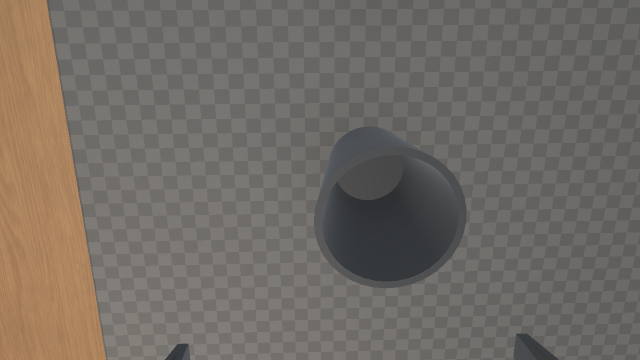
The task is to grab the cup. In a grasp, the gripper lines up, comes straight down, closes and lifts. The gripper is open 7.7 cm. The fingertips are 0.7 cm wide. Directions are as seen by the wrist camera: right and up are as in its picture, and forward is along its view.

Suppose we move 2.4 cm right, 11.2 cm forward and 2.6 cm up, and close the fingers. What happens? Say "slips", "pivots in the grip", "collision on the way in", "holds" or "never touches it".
holds
